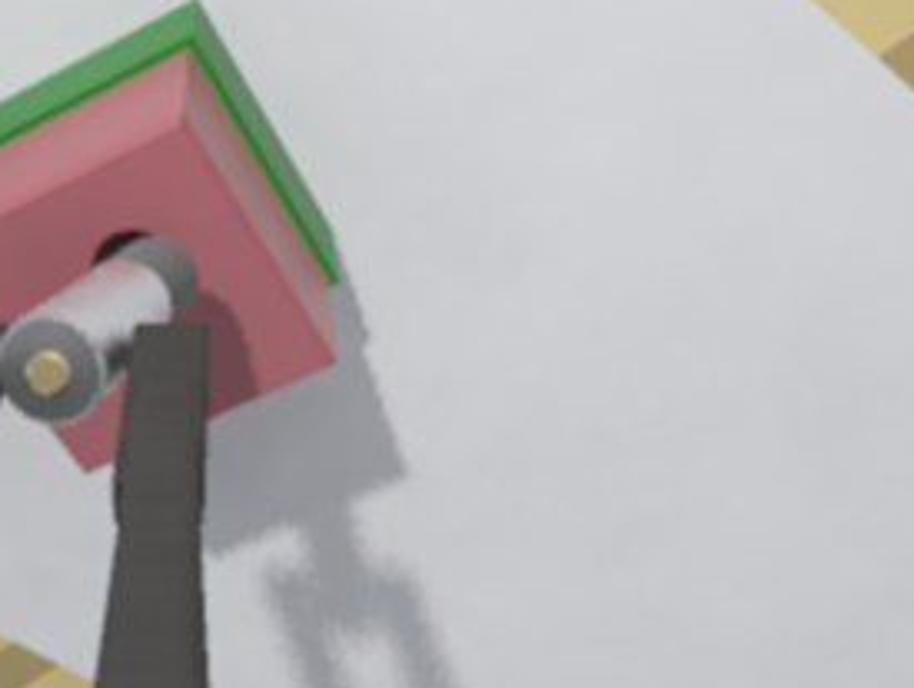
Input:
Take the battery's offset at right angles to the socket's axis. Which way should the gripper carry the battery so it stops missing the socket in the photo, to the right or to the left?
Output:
It should carry it to the left.

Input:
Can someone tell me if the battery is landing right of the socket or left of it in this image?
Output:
It's landing right of it.

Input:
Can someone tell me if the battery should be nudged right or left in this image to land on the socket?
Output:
It should be nudged left.

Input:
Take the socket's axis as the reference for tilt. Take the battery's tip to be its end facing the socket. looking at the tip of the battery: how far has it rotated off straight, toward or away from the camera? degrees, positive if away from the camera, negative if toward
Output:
+16°

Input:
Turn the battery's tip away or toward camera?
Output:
toward

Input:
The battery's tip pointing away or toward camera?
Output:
away

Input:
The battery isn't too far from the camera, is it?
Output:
No, it isn't.

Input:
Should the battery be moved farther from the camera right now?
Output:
Yes

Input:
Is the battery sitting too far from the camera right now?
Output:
No

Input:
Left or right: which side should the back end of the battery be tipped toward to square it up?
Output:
Right
